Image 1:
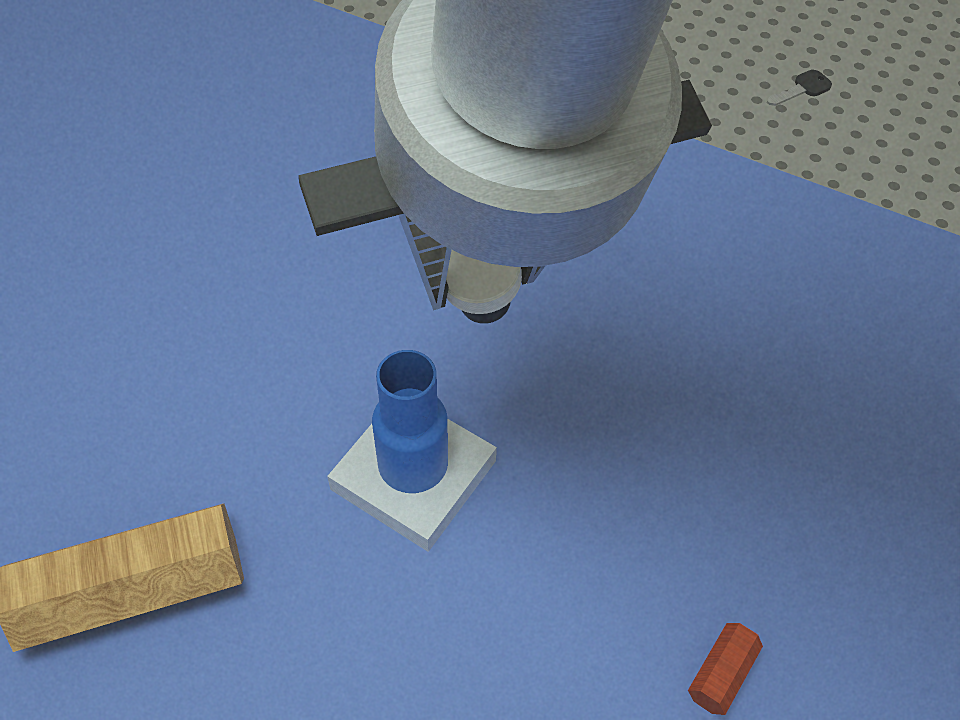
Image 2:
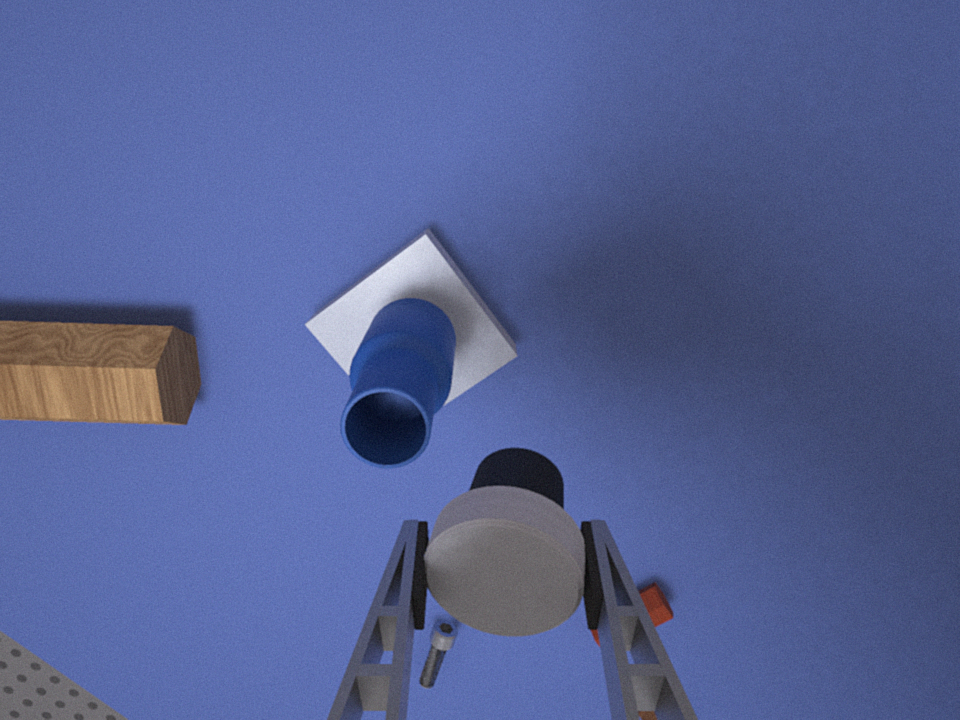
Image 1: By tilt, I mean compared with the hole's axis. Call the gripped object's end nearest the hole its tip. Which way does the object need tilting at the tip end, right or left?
Left

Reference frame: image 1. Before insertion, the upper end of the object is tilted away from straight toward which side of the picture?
Left

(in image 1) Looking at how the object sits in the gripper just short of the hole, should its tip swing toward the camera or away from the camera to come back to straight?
Its tip should swing 11° toward the camera.

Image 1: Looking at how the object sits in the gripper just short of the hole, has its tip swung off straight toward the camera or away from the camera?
Its tip has swung 11° away from the camera.

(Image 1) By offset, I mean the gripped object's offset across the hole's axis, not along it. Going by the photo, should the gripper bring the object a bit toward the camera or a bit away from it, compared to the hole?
A bit toward the camera, 13.2 mm.

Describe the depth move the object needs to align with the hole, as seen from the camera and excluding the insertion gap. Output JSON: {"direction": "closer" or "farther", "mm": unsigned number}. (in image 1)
{"direction": "closer", "mm": 13.2}

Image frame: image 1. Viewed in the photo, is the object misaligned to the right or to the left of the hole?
Right

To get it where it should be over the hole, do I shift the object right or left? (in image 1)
left

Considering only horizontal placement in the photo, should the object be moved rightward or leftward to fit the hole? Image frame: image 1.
It should be moved leftward.
